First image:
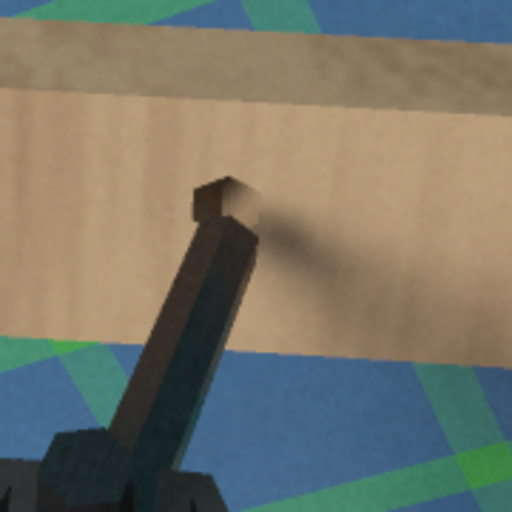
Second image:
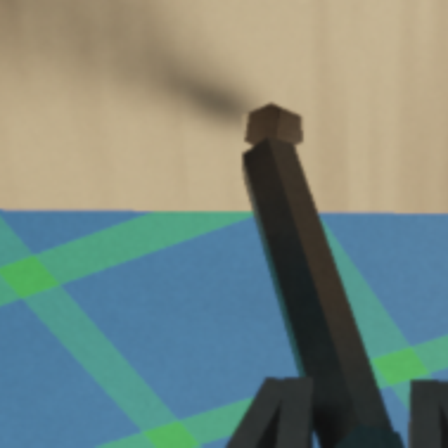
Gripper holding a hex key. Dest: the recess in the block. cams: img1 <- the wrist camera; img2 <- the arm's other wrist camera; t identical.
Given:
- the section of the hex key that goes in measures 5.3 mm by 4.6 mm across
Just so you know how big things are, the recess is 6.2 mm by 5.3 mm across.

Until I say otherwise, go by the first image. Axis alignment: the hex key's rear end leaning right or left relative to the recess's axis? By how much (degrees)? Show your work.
Tip at (229, 239)
20 mm back along its center line: (146, 441)
If it were straight, that would be at (241, 457)
The difference has a component of 94.1 px left
At about 15.77 px/mm, that's 94.1 / 15.77 = 6.0 mm
Its rear end leans asin(6.0 / 20) = 17° that way, so its tip points right
=> 17° left
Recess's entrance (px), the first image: (226, 206)
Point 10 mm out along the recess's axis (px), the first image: (231, 298)
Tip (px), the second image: (267, 157)
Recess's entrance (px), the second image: (272, 129)
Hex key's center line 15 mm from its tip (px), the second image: (308, 288)
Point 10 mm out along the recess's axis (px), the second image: (261, 211)
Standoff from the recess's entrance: 3.7 mm
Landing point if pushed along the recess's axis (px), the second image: (271, 128)
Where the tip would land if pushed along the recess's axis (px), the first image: (227, 206)
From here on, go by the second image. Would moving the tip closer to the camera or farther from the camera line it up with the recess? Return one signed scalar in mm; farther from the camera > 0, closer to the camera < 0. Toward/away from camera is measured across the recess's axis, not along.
0.0
